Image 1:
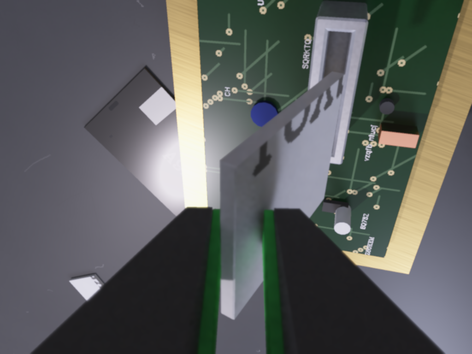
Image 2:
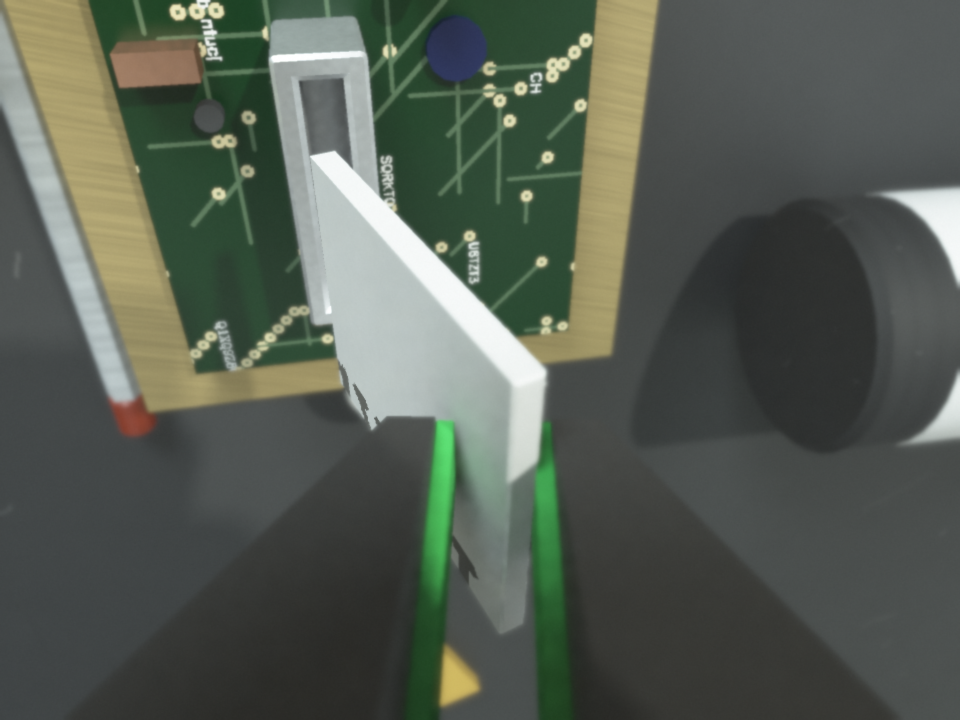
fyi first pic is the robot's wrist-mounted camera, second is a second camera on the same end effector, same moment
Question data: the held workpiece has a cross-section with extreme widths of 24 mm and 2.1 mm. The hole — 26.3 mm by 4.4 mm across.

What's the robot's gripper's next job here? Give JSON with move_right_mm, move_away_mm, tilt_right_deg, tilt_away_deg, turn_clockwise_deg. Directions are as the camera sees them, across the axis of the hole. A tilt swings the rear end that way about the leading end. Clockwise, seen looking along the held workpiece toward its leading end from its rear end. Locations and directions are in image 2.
{"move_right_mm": 0.7, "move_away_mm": 0.6, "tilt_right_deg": -18, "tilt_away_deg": -1, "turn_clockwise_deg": 0}
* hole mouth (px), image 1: (330, 98)
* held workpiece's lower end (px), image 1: (328, 140)
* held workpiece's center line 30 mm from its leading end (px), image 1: (236, 241)
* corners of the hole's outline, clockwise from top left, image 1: (327, 31), (352, 33), (332, 154), (312, 152)
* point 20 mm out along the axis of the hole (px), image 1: (322, 148)
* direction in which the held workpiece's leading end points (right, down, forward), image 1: [0.53, -0.47, 0.71]
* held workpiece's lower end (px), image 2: (337, 277)
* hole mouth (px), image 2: (336, 204)
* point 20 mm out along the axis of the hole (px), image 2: (347, 305)
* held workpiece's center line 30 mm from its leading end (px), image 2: (504, 502)
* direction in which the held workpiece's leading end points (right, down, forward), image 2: [-0.49, -0.56, 0.68]
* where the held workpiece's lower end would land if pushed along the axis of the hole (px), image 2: (329, 200)
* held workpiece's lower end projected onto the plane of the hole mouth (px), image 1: (333, 101)
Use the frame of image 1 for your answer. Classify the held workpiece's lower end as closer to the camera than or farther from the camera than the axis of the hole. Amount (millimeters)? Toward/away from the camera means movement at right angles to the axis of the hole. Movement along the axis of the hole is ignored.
farther, 1 mm
